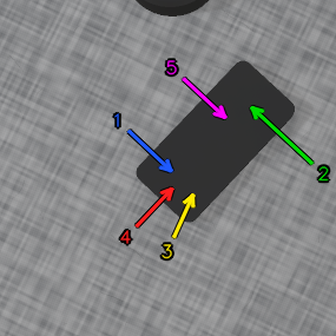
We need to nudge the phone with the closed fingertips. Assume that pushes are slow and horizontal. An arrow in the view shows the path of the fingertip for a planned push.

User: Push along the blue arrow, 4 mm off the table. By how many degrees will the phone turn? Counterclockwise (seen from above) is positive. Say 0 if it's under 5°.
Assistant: 19
